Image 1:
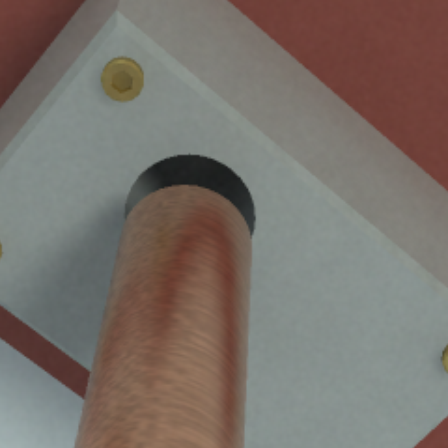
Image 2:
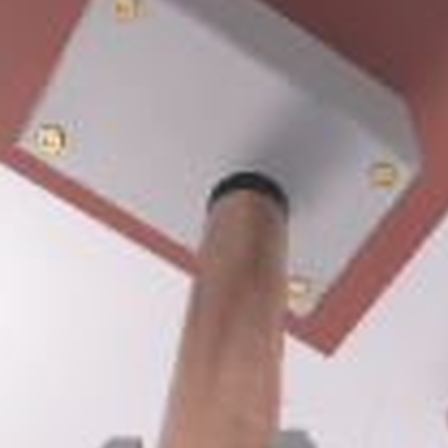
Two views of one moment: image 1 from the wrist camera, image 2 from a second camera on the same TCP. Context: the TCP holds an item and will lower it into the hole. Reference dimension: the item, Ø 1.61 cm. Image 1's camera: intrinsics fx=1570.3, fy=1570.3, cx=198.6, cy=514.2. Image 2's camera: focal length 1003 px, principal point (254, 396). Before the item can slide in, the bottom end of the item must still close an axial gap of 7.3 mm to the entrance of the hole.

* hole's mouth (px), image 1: (189, 217)
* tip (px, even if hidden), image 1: (186, 241)
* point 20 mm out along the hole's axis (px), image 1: (181, 284)
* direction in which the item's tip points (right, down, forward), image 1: [0.05, -0.55, 0.84]
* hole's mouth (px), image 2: (248, 211)
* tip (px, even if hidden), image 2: (246, 226)
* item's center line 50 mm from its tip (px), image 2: (229, 361)
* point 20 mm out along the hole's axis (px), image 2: (242, 255)
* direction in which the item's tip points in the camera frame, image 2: [0.05, -0.55, 0.84]
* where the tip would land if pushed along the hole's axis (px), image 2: (248, 211)
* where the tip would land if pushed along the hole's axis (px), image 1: (189, 218)
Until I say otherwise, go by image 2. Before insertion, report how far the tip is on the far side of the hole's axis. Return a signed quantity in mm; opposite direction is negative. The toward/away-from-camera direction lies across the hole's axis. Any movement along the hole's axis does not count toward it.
-0.1
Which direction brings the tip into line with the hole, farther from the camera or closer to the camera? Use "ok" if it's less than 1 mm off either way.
ok
